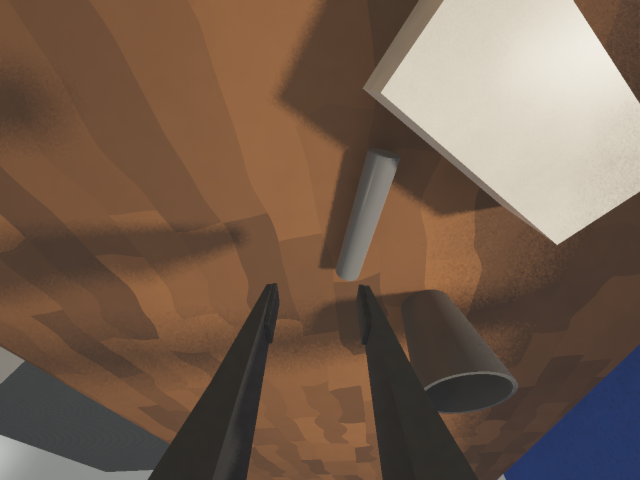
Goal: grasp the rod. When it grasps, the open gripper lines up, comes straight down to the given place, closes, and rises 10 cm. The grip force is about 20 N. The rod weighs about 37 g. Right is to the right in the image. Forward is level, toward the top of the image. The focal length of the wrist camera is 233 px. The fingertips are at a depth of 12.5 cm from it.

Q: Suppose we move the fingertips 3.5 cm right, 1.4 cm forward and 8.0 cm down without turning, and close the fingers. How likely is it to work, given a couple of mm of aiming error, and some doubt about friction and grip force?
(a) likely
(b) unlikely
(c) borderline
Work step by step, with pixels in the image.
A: Open fingertips: [337, 204] and [390, 204]
Their height above the table: 0.6 cm
Way in: clear.
The fingers overlap it by 1.6 cm from their tips.
Width at the pads: 2.3 cm
Once gripped, the pads press on it about 5° from head-on.
Weight: about 37 g
Center of mass: [362, 222], 1.3 cm horizontally from the middle of where it's gripped
The pads can hold that.
Answer: a
